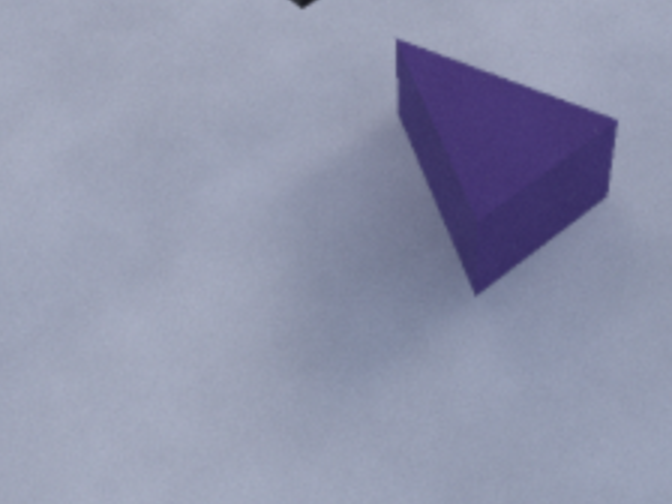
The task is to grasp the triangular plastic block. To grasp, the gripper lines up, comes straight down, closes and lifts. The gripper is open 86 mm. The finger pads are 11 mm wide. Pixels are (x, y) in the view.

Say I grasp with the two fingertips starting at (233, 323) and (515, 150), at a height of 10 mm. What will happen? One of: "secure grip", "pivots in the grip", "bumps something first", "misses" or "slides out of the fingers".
bumps something first
